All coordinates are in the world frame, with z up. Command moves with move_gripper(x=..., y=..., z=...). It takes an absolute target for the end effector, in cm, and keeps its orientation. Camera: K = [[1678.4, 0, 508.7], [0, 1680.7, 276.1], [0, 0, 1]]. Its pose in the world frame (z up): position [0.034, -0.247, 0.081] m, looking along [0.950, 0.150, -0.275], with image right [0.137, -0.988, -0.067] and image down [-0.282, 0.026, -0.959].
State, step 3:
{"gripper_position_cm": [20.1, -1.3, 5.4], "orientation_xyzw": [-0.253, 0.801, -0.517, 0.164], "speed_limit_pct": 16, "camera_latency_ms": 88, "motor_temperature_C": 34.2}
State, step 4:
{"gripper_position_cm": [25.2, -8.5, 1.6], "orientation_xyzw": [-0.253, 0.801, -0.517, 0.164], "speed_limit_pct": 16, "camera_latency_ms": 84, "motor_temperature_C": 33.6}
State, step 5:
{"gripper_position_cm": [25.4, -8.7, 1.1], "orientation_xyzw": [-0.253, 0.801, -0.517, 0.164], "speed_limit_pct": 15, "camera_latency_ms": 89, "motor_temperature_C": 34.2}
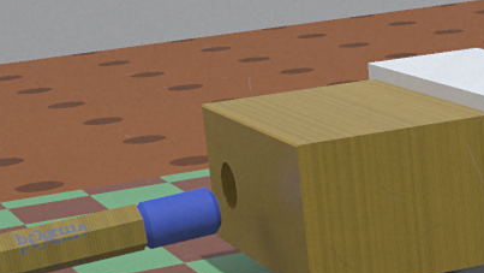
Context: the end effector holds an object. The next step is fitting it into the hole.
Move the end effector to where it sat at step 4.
move_gripper(x=25.2, y=-8.5, z=1.6)
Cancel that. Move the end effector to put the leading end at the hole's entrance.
move_gripper(x=26.7, y=-8.5, z=1.2)
